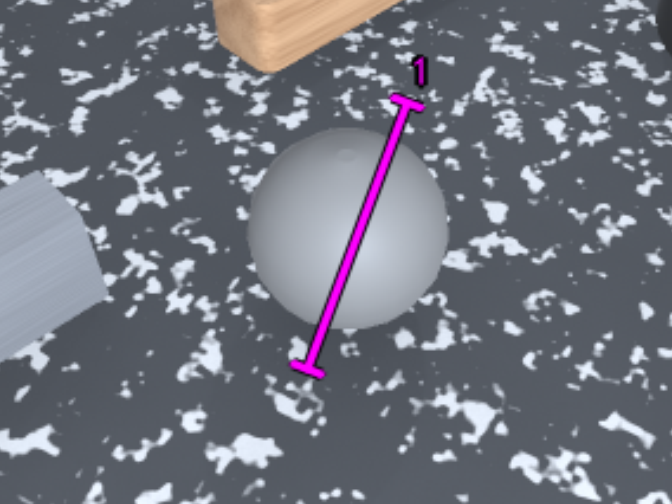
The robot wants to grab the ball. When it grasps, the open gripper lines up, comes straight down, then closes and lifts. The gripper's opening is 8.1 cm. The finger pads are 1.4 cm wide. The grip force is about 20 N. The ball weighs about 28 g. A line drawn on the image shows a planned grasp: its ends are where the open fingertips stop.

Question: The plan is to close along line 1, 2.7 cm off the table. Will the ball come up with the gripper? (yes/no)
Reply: yes
